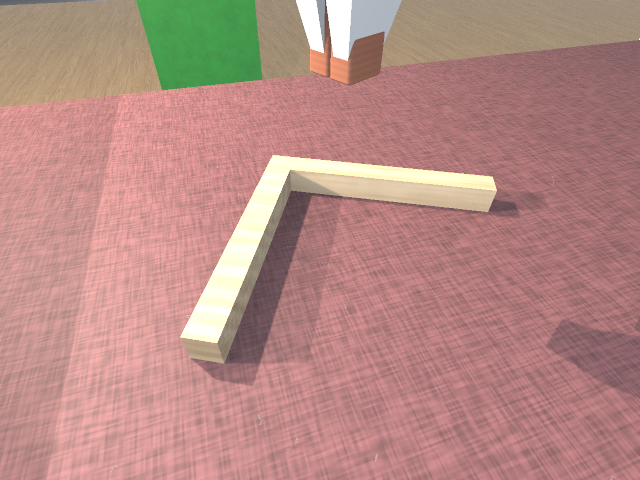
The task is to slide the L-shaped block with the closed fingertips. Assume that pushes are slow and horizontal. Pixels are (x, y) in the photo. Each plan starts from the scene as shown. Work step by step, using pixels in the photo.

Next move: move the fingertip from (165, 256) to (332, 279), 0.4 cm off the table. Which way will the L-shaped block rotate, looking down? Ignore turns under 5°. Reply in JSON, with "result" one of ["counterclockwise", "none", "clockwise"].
Center of mass: (323, 208)
Looking along the push, its line passes 4.7 cm right of the center of mass.
Pushing on the right turns it counterclockwise.
Answer: {"result": "counterclockwise"}

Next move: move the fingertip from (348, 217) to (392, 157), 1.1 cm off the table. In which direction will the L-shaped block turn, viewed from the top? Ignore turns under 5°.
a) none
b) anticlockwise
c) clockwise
Center of mass: (323, 208)
Looking along the push, its line passes 1.7 cm right of the center of mass.
Pushing on the right turns it counterclockwise.
Answer: b

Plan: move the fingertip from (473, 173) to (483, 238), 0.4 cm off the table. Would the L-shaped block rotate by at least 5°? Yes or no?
Center of mass: (323, 208)
Looking along the push, its line passes 8.5 cm left of the center of mass.
Pushing on the left turns it clockwise.
Answer: Yes

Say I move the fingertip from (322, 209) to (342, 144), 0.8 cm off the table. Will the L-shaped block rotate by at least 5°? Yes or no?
Center of mass: (323, 208)
The line of the push goes through the center of mass.
That leaves almost no lever to turn it.
Answer: No

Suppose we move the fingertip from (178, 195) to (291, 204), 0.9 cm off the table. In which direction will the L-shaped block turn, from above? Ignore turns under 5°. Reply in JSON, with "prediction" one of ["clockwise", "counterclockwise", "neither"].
Center of mass: (323, 208)
The line of the push goes through the center of mass.
That leaves almost no lever to turn it.
Answer: {"prediction": "neither"}

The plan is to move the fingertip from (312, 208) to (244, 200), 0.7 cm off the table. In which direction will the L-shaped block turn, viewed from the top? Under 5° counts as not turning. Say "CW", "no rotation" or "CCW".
Center of mass: (323, 208)
The line of the push goes through the center of mass.
That leaves almost no lever to turn it.
Answer: no rotation
